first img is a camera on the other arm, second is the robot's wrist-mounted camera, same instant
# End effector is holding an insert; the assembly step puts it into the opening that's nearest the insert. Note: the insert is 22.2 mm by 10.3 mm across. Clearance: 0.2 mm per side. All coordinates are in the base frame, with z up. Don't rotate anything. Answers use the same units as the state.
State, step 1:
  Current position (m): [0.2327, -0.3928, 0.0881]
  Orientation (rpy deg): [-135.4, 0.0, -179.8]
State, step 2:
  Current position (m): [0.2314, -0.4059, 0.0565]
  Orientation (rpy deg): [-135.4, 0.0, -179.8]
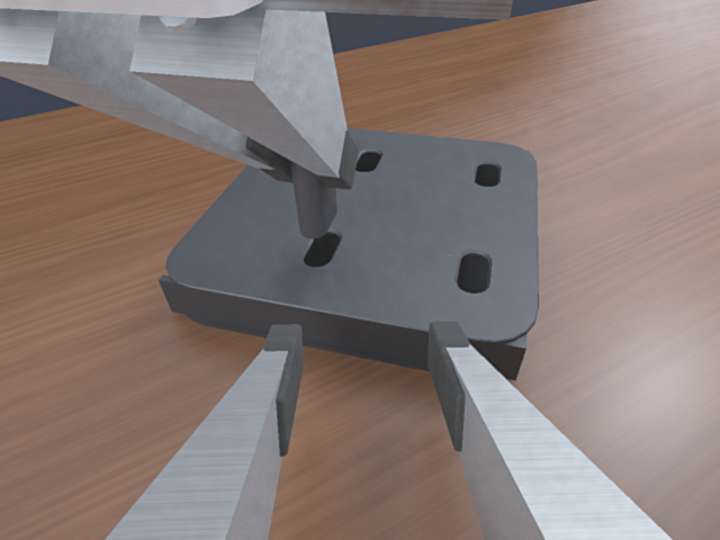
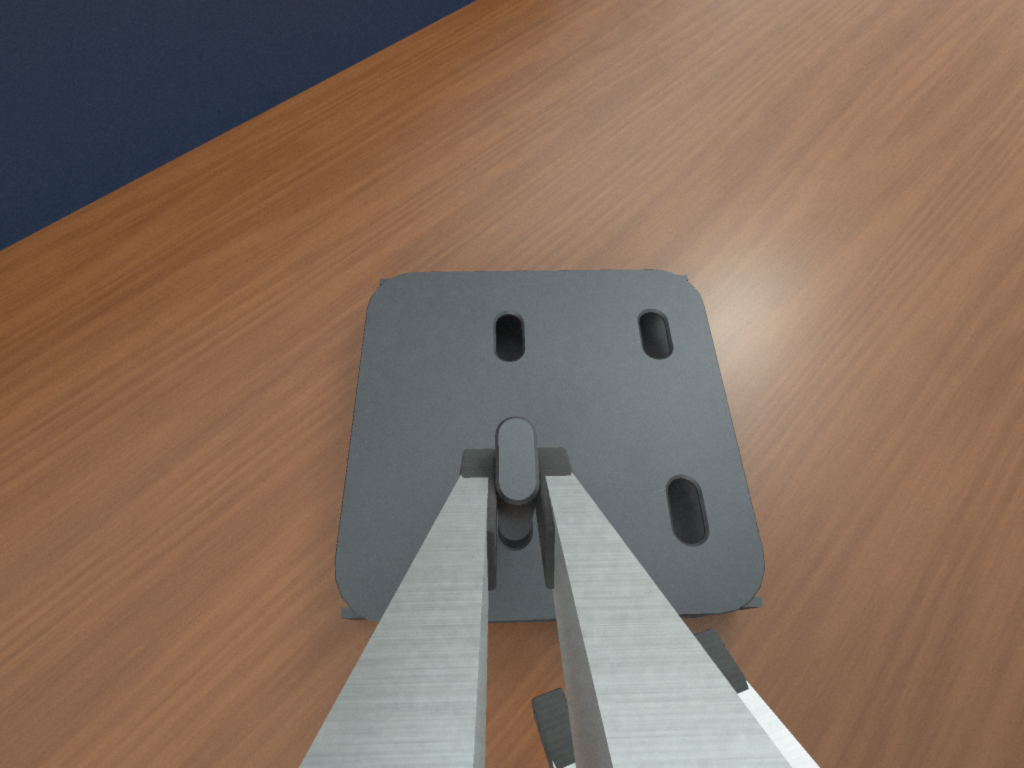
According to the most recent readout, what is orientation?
[-135.4, 0.0, -179.8]

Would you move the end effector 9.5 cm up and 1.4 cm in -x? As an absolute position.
[0.2174, -0.4059, 0.1515]
